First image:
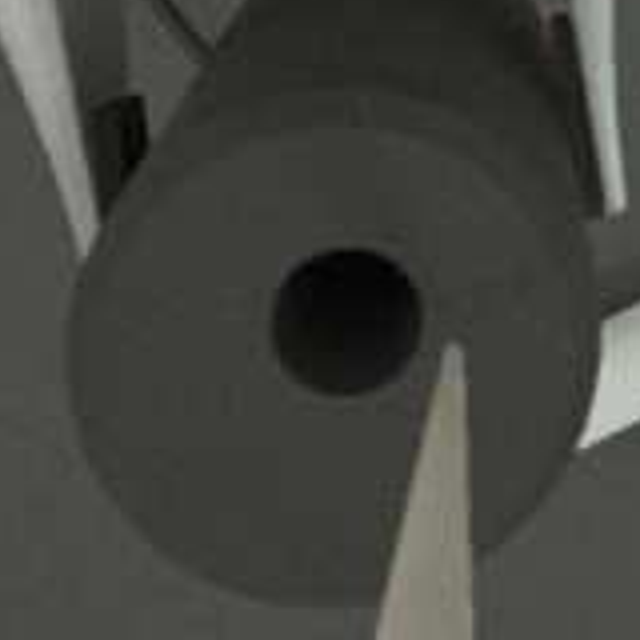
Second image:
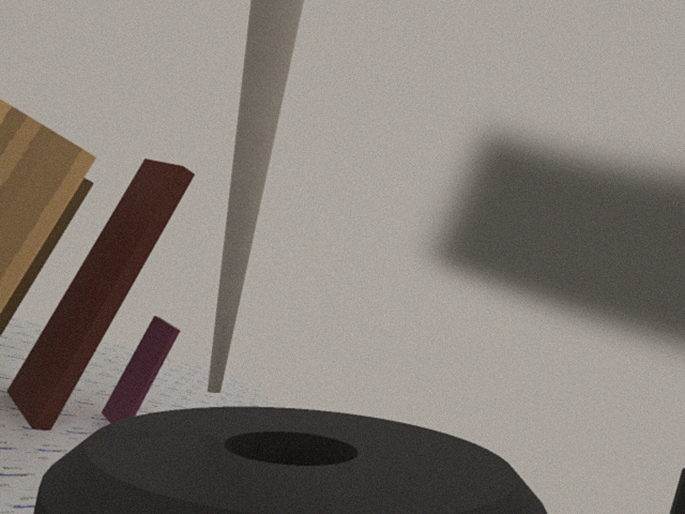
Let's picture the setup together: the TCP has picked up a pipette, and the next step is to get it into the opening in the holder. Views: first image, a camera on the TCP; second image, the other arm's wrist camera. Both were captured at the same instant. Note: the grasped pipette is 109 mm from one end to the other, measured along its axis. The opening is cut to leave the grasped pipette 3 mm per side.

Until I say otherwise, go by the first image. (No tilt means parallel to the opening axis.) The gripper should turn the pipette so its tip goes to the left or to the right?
So the tip goes to the left.
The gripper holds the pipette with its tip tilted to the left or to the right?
The tip is tilted to the right.
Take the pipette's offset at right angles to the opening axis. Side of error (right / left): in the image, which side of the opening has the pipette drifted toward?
Right
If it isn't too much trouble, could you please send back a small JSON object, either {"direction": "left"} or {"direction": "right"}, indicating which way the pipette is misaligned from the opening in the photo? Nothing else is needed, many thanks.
{"direction": "right"}
